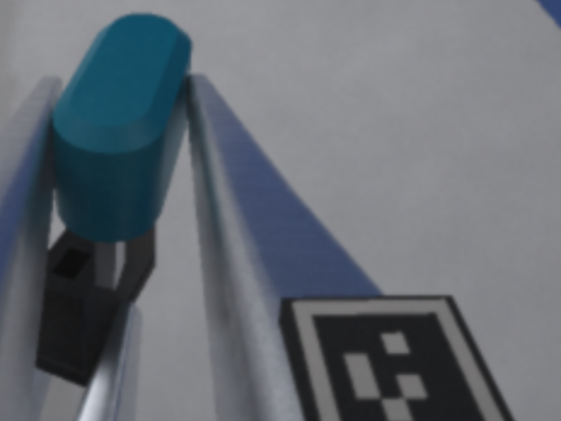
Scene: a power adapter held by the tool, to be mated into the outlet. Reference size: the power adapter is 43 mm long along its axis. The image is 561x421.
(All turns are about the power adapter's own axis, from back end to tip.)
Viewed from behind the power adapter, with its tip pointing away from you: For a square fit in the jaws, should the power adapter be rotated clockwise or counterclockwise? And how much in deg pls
Counterclockwise, 15°
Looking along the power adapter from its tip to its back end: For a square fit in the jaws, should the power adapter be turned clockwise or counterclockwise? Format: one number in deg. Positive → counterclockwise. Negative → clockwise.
-15
